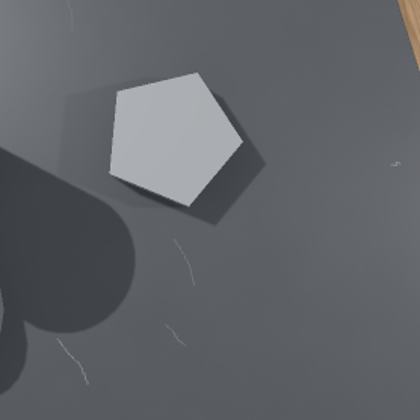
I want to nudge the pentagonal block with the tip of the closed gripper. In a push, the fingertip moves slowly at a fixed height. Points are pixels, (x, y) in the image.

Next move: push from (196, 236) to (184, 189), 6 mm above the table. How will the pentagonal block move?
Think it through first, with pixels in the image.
In the image, it goes mostly up.
The center of mass is at (170, 139).
The push's line passes through the center of mass.
Pushing up, through the center of mass, slides it with almost no turn.
Answer: It slides along with almost no turn.
